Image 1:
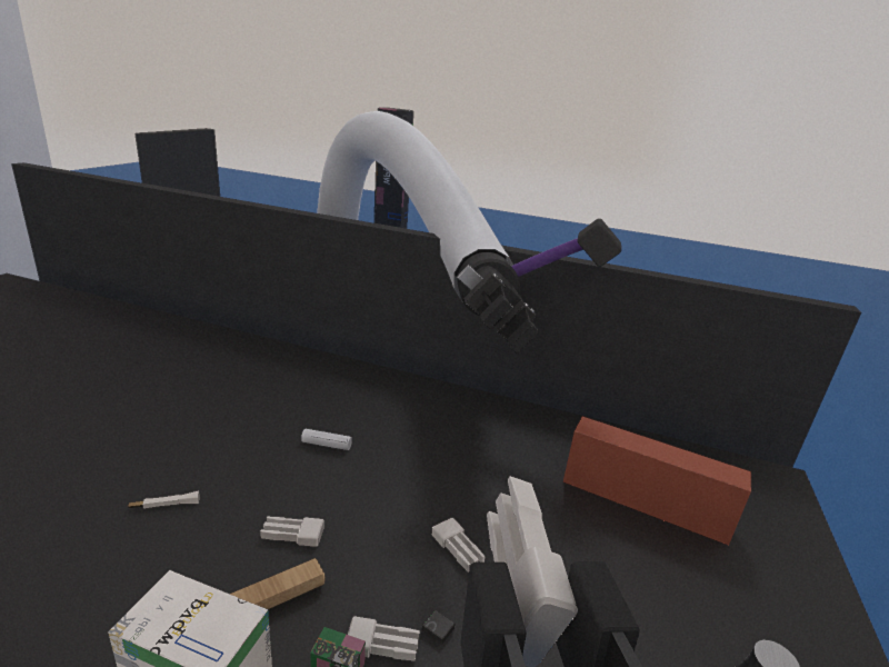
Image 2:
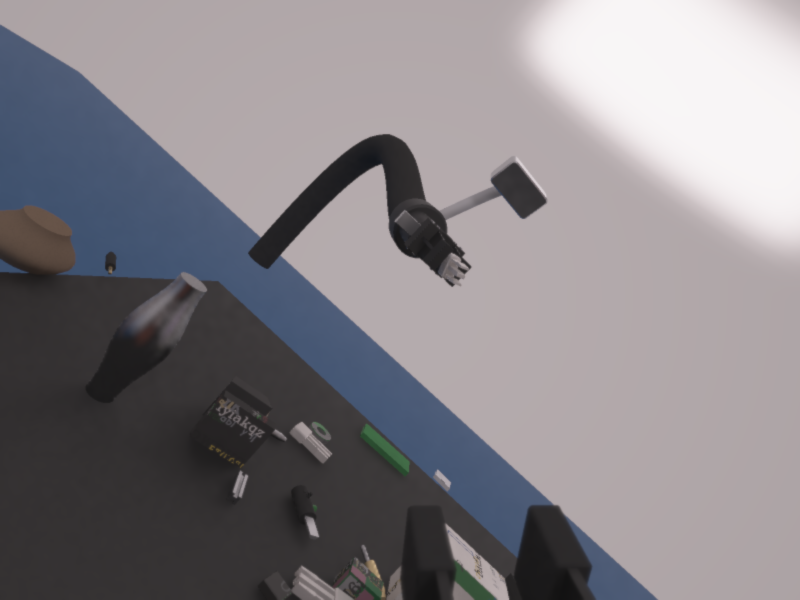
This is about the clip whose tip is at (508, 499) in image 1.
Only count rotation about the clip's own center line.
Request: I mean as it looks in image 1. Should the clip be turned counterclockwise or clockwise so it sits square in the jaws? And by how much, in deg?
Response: counterclockwise, 19.1 degrees
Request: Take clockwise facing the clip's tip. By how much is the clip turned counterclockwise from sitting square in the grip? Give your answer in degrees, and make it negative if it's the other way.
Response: +19.1
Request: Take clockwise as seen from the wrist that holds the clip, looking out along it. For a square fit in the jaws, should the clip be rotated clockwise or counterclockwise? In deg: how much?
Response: counterclockwise, 19.1 degrees
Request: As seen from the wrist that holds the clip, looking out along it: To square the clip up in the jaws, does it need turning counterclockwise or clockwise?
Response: counterclockwise
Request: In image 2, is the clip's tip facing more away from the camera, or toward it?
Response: toward
